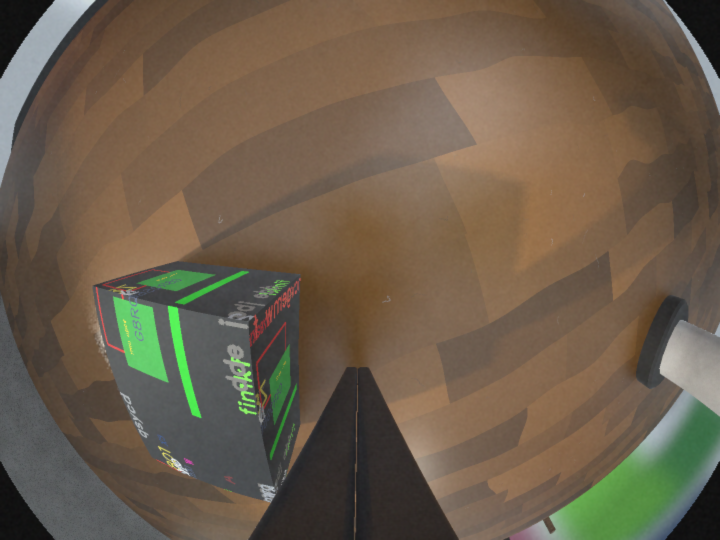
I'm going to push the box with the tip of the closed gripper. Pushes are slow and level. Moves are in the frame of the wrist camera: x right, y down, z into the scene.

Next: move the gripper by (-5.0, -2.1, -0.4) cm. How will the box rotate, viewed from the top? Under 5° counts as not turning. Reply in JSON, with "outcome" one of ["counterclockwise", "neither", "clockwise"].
{"outcome": "counterclockwise"}
